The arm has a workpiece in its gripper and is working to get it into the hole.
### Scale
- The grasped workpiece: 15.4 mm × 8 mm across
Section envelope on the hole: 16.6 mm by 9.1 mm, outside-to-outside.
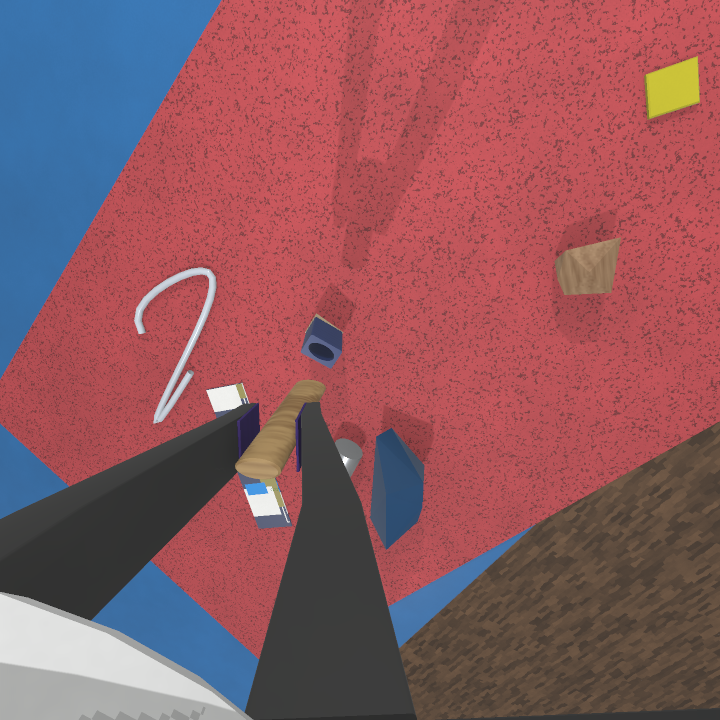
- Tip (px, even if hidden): [310, 386]
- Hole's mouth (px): [321, 351]
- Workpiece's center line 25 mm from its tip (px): [295, 410]
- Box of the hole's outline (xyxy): [308, 342, 334, 360]
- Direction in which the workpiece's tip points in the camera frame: [0.13, -0.34, 0.93]
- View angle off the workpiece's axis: 28.4 degrees
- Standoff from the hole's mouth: 40.9 mm
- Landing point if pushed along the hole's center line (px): [316, 351]
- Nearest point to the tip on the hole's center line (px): [316, 386]
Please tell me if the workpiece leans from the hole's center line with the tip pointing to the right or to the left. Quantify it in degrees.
10.5 degrees right
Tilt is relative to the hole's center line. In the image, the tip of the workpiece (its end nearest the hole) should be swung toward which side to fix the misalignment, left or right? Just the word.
left
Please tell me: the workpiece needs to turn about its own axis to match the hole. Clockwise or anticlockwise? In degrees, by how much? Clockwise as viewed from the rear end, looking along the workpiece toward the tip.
32.6 degrees clockwise
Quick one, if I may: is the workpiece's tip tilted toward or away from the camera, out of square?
Away
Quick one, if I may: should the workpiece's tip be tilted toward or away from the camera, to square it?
Toward
